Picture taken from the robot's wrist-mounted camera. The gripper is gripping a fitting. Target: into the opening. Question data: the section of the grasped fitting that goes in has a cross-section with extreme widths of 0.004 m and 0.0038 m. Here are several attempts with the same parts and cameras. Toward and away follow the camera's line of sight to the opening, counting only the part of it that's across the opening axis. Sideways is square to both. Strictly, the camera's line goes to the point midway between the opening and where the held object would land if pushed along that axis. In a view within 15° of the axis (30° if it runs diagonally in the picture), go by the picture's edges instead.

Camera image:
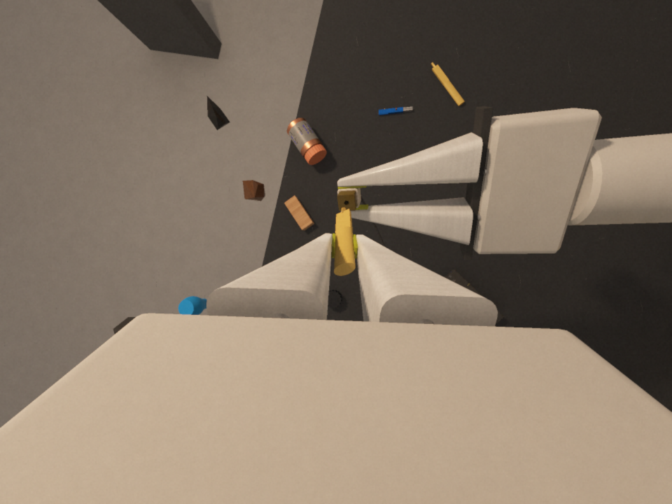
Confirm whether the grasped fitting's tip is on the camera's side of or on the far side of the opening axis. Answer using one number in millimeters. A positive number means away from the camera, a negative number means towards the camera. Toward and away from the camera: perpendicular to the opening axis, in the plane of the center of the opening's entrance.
+1.1

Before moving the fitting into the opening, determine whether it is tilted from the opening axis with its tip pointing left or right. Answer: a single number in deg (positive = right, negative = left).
-8

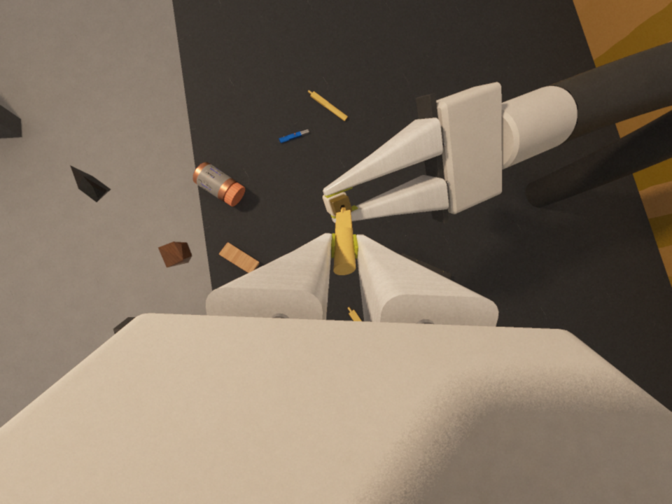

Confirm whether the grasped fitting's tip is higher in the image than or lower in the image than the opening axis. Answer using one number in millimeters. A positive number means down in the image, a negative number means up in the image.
-0.8

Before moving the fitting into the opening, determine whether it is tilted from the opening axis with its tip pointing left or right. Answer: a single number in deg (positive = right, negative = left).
+19

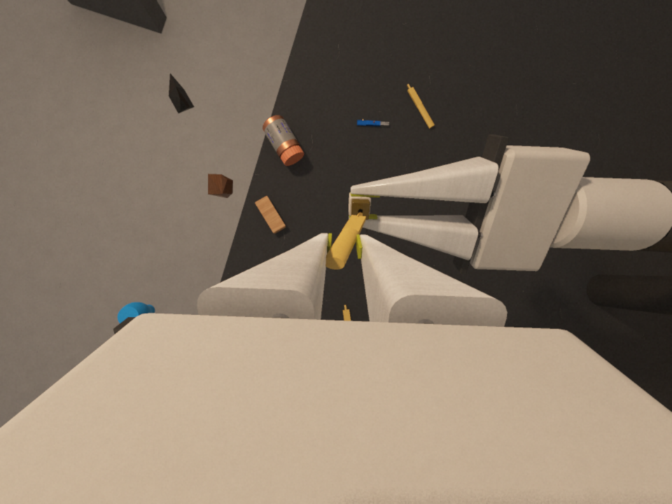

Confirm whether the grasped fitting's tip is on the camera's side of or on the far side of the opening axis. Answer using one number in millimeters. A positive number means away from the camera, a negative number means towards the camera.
+1.0

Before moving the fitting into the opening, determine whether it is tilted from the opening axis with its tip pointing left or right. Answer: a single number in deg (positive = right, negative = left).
+11

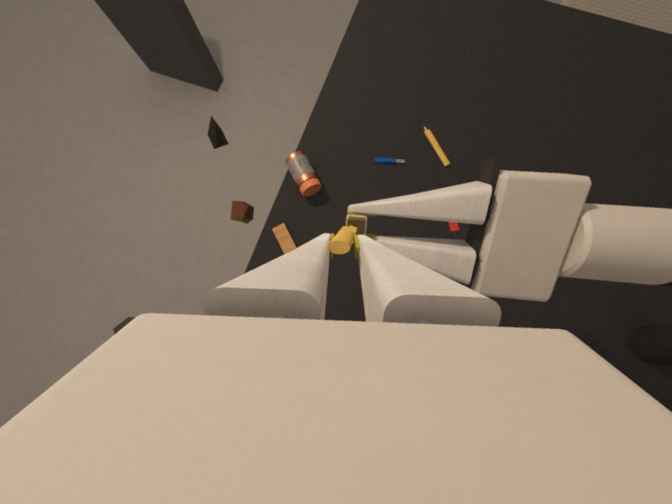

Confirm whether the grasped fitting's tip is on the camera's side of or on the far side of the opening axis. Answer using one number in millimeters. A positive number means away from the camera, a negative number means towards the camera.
-0.9

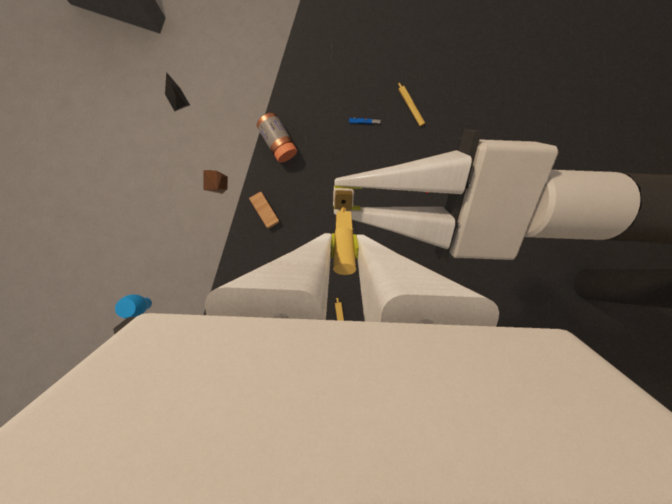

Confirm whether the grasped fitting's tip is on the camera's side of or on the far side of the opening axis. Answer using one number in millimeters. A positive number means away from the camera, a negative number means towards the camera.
0.0

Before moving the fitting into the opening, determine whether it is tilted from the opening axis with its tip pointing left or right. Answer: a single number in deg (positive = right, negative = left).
0

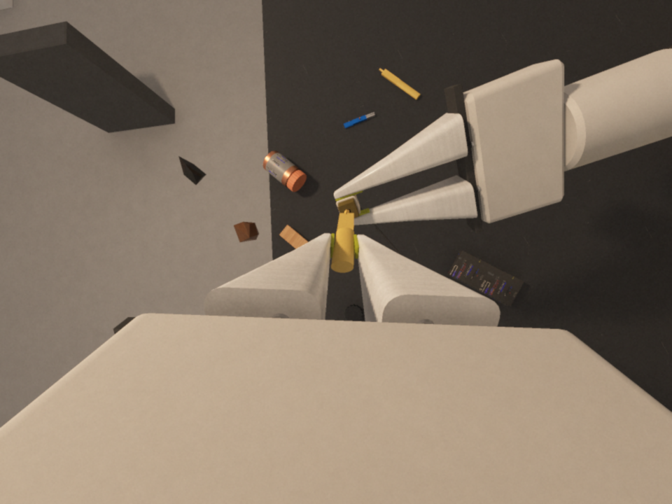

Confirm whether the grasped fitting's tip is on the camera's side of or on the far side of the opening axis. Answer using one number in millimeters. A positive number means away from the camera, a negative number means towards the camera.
-3.5

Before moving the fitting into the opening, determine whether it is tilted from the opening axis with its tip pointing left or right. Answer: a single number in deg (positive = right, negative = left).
+2

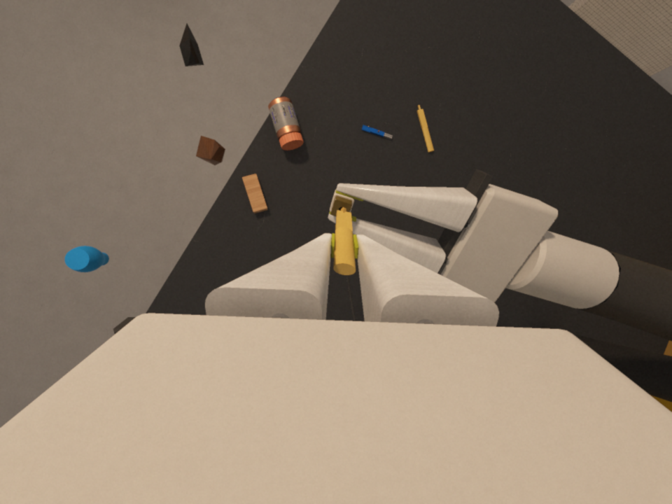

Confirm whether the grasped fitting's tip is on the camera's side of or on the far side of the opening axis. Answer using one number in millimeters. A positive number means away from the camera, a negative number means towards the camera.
-2.2

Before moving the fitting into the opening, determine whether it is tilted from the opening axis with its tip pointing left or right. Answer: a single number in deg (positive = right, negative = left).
-3

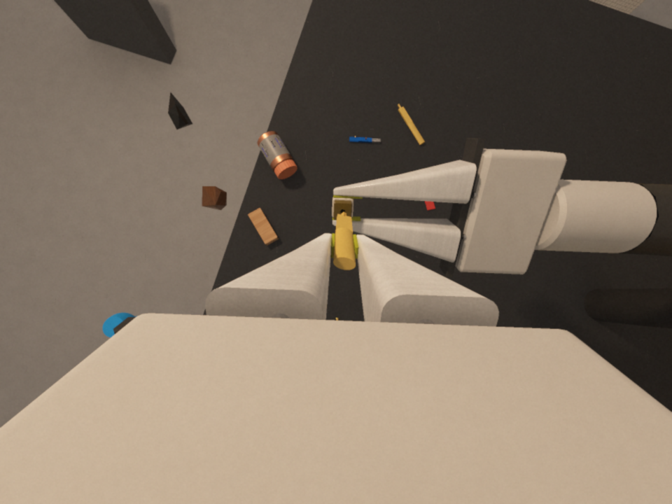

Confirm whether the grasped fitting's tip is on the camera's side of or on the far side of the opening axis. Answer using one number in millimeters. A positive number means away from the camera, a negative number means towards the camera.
+1.0

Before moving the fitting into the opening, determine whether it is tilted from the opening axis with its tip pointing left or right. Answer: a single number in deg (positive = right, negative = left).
0
